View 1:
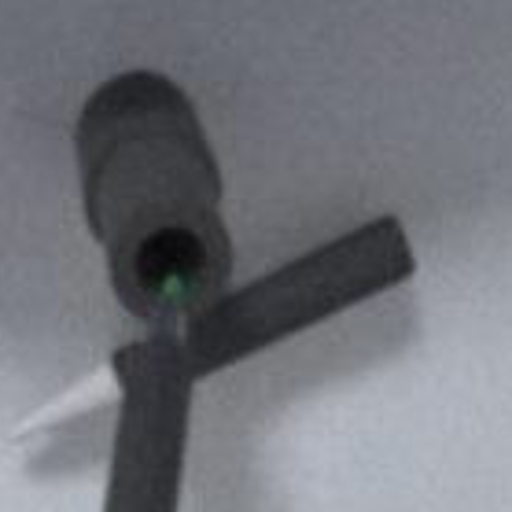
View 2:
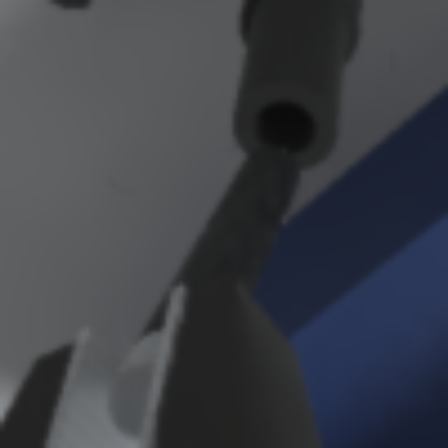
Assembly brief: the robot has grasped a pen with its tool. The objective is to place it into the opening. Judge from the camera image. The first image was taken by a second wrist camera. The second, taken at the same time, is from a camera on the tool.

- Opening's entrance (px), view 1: (170,264)
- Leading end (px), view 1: (173,279)
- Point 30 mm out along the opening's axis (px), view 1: (195,356)
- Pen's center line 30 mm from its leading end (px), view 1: (148,452)
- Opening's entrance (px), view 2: (285,128)
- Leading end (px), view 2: (283,149)
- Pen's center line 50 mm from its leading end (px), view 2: (231,253)
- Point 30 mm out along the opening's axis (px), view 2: (266,253)
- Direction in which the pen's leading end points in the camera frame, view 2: [0.00, -0.37, 0.93]
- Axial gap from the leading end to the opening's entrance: 5.6 mm
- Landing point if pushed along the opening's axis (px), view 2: (286,128)
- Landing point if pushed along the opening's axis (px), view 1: (169,263)
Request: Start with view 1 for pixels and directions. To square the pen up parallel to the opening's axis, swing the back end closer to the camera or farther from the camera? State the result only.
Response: Closer
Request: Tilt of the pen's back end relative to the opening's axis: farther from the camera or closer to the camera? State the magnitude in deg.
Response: Farther, 14.9°
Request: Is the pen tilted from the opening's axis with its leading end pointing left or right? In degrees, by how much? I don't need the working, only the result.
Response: Right, 14.3°
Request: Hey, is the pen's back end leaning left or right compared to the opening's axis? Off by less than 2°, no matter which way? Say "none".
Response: Left
